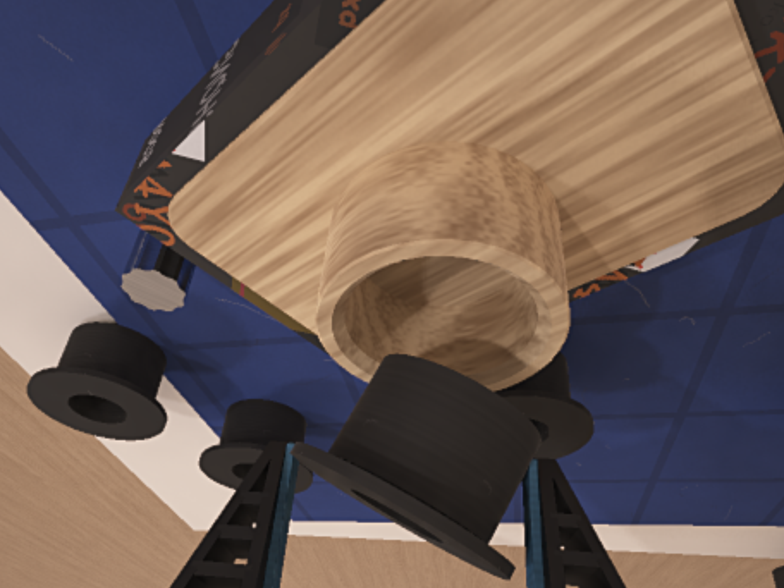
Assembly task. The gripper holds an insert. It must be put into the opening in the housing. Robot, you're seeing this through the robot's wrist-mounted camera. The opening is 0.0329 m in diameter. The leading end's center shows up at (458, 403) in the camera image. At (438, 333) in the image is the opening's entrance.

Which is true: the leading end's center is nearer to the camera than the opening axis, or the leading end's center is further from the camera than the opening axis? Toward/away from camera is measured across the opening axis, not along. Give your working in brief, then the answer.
Leading end at (458, 403), opening at (438, 333)
Gap along the axis ≈ 7.9 mm
Pushed straight in, it lands at (458, 366)
Its miss has a component of 32.3 px further from the camera
Scale that way ≈ 3.33 px/mm
Offset = 32.3 / 3.33 = 9.7 mm
Answer: Further
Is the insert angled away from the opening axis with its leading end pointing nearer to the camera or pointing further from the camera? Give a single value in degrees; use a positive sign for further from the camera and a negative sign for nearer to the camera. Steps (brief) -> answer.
If it were straight, the insert would be seen about 59° from end-on
It's seen about 74° from end-on
Its rear end leans 74 - 59 = 15° further from the camera, so its leading end points nearer to the camera
Answer: -15
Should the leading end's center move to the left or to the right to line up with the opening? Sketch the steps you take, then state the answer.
Leading end at (458, 403), opening at (438, 333)
Gap along the axis ≈ 7.9 mm
Pushed straight in, it lands at (458, 366)
Its miss has a component of 20.9 px to the right
Scale that way ≈ 5.7 px/mm
Offset = 20.9 / 5.7 = 3.7 mm
Answer: Left
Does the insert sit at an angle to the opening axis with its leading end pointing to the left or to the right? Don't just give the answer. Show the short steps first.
Leading end at (458, 403)
20 mm back along its center line: (403, 502)
If it were straight, that would be at (457, 510)
The difference has a component of 54.8 px to the left
At about 6.1 px/mm, that's 54.8 / 6.1 = 9.0 mm
Its rear end leans asin(9.0 / 20) = 27° that way, so its leading end points to the right
Answer: Right
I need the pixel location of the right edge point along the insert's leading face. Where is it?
(540, 443)
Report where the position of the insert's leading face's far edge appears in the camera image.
(464, 429)
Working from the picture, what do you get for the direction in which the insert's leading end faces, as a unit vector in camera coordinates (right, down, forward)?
[0.50, -0.84, 0.20]
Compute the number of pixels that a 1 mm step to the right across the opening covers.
5.9
